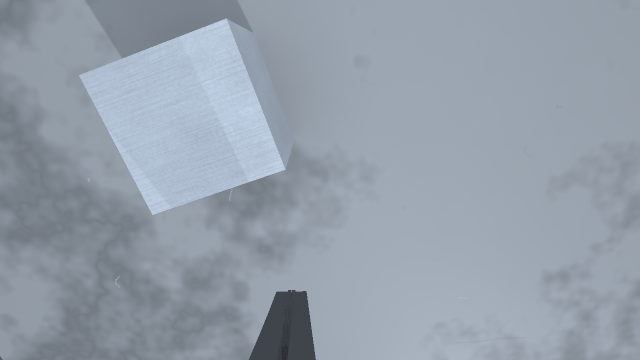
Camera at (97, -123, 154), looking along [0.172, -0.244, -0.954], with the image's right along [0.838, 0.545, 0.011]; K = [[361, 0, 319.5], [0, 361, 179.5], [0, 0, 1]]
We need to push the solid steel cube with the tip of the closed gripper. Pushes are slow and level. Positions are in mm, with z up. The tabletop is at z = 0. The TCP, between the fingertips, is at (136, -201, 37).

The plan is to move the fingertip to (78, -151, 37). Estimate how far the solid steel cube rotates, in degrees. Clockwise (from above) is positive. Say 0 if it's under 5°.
-22

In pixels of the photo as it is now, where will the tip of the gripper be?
(218, 107)
